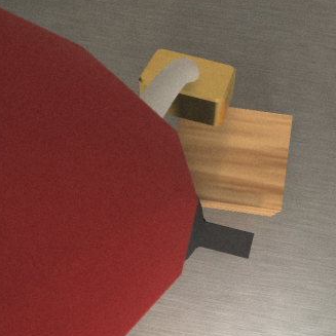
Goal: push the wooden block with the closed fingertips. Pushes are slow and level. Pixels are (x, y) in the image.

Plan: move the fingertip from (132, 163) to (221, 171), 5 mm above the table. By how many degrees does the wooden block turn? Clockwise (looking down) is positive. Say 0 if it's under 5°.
0

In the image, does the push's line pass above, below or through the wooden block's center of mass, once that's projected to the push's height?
Through it

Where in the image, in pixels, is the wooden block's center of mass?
(231, 164)

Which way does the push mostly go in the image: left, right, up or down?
right
